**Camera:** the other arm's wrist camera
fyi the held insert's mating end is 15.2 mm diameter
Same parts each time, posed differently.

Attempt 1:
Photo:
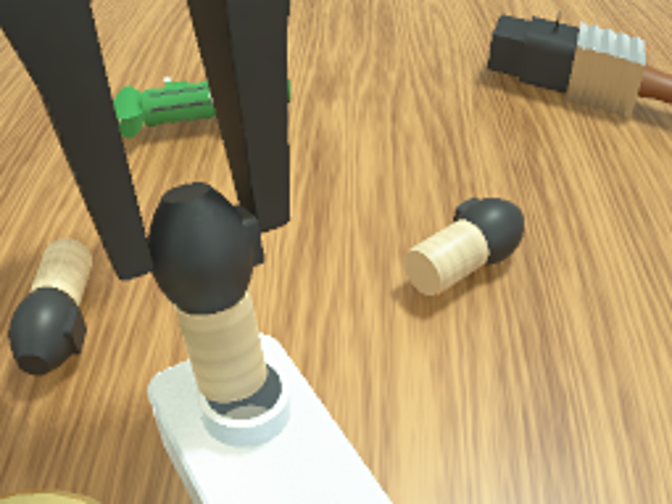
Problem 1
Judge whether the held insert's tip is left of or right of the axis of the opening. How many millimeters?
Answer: Left, 2.0 mm
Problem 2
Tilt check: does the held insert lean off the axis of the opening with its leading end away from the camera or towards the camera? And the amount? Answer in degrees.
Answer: Towards, 16°
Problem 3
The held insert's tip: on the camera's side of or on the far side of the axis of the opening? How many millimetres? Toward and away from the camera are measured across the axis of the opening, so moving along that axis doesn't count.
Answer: Far side, 0.6 mm
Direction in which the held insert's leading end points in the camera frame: [0.17, 0.79, 0.58]

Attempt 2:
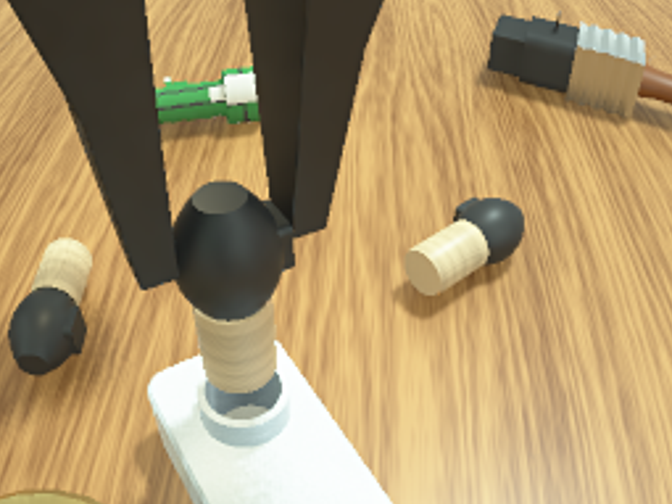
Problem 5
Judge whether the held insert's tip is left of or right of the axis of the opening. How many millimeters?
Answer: 0.0 mm
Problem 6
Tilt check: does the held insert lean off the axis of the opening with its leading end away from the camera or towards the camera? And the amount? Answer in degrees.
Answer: 0°
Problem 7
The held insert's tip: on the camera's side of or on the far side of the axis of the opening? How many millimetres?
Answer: 0.0 mm
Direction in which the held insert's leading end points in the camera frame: [0.05, 0.62, 0.78]

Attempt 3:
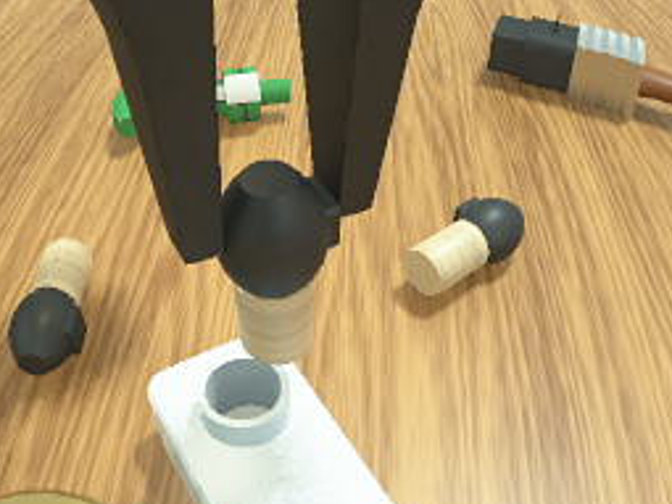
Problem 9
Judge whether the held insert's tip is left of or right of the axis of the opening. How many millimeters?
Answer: Right, 8.1 mm
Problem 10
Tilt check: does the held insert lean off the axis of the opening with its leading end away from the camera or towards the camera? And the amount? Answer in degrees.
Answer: Away, 7°
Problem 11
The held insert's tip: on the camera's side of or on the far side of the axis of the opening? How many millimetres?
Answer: Far side, 3.4 mm
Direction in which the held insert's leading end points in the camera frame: [0.04, 0.53, 0.85]

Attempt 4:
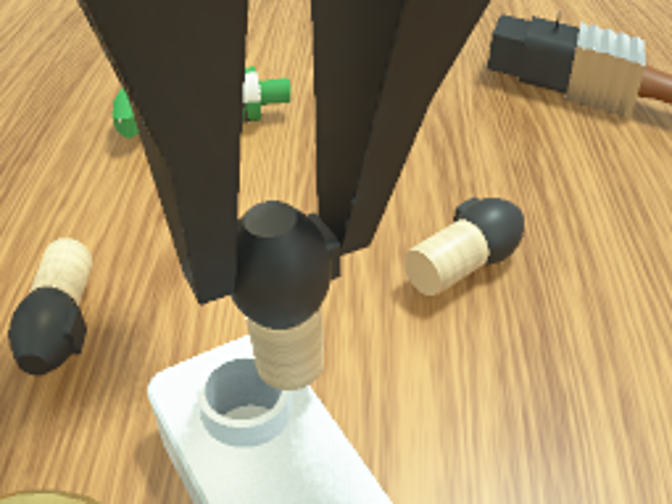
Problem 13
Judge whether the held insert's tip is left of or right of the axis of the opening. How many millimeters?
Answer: Right, 10.6 mm
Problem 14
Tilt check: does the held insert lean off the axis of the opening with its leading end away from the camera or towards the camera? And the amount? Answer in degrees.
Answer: Away, 4°
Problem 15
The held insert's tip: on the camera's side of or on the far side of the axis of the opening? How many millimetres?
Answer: Far side, 5.2 mm
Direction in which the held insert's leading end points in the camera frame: [0.10, 0.56, 0.82]

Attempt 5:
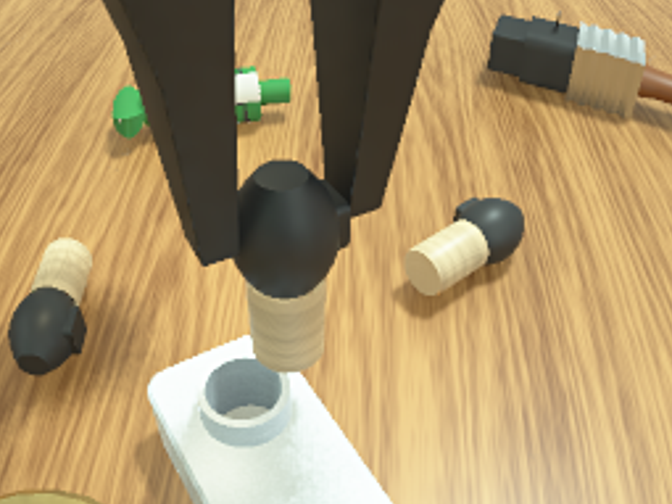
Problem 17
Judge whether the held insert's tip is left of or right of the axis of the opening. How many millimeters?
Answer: Right, 10.3 mm
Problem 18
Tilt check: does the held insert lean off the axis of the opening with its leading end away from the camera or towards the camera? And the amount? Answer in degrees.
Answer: 0°
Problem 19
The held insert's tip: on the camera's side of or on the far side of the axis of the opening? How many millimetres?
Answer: Far side, 3.2 mm
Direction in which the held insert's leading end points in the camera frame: [0.05, 0.62, 0.78]

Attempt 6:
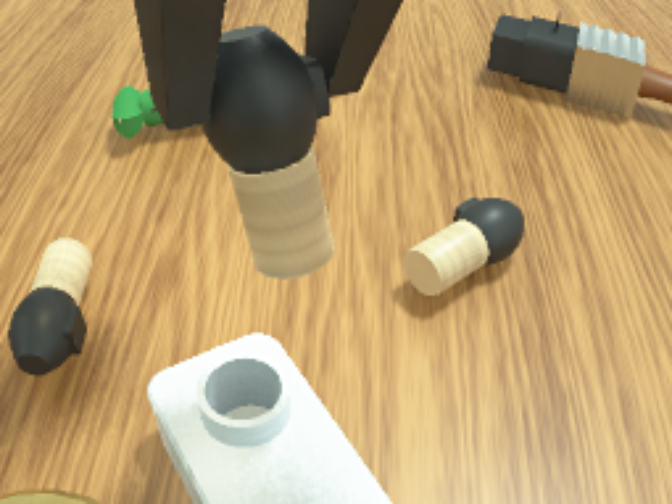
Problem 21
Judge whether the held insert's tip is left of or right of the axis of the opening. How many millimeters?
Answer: Right, 12.2 mm
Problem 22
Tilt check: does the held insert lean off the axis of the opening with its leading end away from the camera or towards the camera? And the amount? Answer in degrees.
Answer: Towards, 12°
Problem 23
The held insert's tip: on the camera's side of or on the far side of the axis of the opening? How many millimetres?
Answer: Far side, 5.5 mm
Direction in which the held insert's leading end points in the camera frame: [0.22, 0.75, 0.62]

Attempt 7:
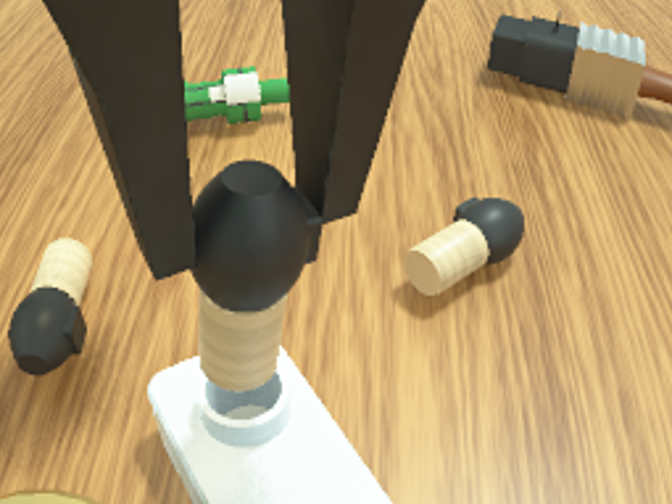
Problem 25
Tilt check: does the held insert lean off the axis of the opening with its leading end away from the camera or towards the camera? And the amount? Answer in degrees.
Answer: Away, 1°
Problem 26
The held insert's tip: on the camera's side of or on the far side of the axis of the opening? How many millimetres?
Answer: Camera's side, 5.4 mm
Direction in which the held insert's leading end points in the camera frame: [-0.08, 0.62, 0.78]

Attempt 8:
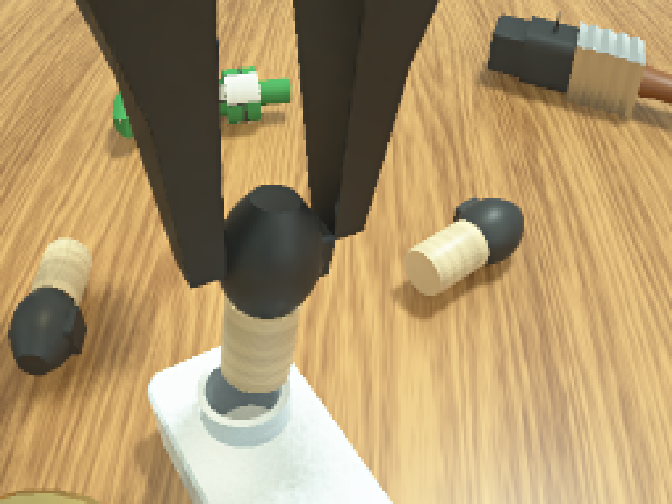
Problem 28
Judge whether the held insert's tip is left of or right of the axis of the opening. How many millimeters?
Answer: Right, 3.1 mm
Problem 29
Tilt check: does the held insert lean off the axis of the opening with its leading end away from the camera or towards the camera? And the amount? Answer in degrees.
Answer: Towards, 3°
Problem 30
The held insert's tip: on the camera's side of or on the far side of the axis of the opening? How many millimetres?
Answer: Far side, 2.9 mm
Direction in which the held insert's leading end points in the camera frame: [-0.10, 0.67, 0.73]
